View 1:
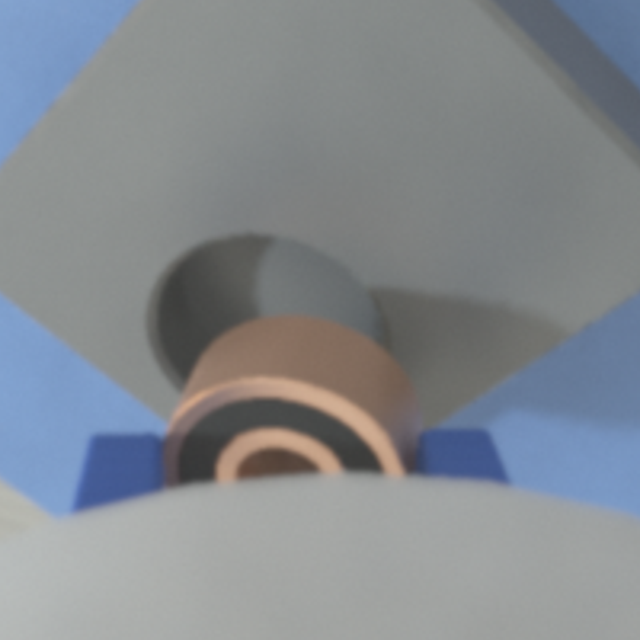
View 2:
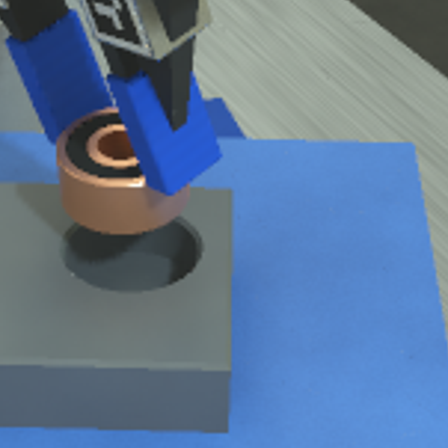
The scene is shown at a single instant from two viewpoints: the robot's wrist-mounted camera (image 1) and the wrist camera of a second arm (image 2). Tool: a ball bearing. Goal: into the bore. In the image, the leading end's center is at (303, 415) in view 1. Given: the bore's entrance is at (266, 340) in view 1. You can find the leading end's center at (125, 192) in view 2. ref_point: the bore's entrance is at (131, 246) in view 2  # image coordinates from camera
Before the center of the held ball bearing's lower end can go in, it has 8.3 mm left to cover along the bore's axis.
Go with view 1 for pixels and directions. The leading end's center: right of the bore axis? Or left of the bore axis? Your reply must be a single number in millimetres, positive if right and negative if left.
6.0
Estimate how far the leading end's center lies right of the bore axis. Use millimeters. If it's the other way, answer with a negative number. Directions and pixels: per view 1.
6.0
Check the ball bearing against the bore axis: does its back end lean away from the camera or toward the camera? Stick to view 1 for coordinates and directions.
Toward
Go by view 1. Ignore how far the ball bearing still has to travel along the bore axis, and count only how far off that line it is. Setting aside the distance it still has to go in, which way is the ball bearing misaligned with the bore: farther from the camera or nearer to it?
Farther
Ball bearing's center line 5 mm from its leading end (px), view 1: (294, 445)
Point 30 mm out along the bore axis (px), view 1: (202, 539)
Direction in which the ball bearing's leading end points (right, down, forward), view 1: [0.23, -0.55, 0.80]
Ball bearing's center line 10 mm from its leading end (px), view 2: (122, 150)
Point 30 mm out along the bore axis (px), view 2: (128, 112)
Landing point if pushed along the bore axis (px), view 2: (126, 227)
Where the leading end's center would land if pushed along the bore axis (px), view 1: (316, 367)
